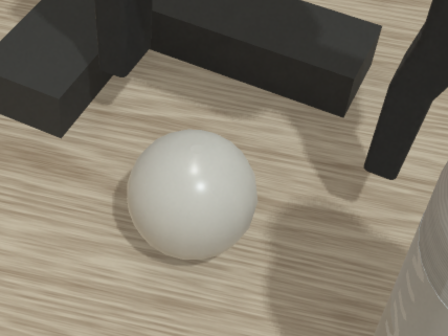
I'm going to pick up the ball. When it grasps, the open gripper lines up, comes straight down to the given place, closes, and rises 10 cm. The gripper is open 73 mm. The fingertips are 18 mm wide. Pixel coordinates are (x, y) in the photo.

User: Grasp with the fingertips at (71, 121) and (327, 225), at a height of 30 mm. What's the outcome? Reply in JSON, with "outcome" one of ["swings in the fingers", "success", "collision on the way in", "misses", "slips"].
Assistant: {"outcome": "slips"}
